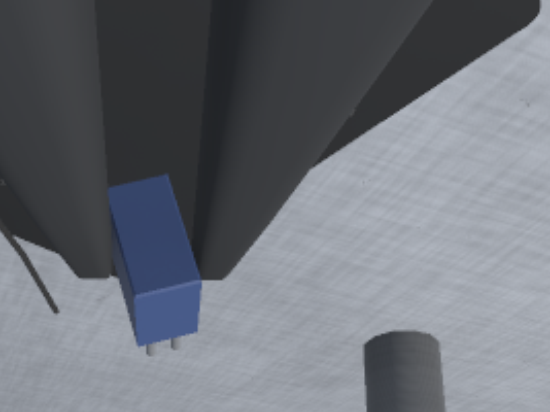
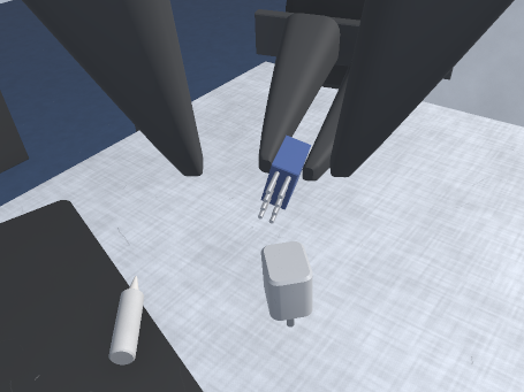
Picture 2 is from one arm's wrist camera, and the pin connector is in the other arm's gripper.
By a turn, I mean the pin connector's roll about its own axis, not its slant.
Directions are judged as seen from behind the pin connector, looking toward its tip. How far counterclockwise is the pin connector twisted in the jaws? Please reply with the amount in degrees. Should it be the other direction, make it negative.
15
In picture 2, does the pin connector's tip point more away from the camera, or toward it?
toward
